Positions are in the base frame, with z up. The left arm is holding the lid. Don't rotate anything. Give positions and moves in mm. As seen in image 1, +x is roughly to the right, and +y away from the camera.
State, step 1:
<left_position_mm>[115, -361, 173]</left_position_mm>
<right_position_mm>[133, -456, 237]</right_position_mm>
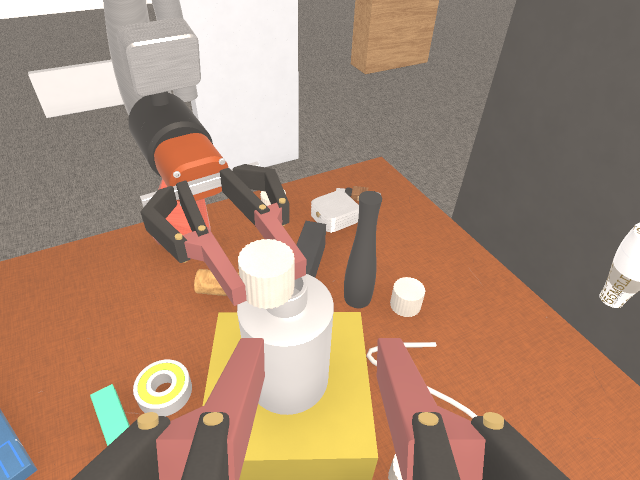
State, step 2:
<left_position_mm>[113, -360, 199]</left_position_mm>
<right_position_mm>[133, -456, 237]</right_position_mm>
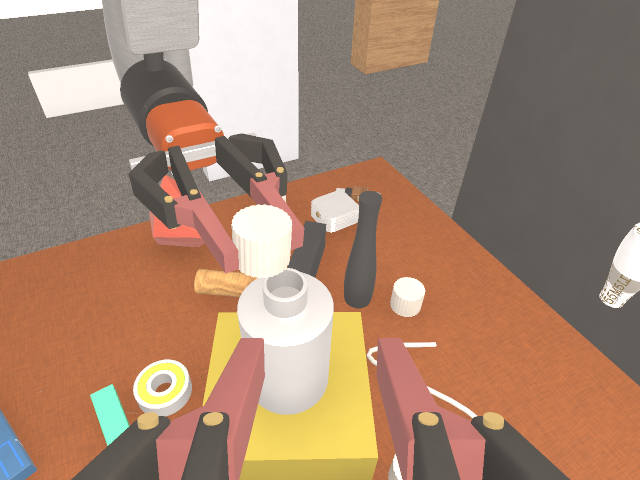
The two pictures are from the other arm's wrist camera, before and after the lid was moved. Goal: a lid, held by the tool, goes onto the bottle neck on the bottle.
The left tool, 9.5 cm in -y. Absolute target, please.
[113, -455, 199]
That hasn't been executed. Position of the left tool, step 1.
[115, -361, 173]
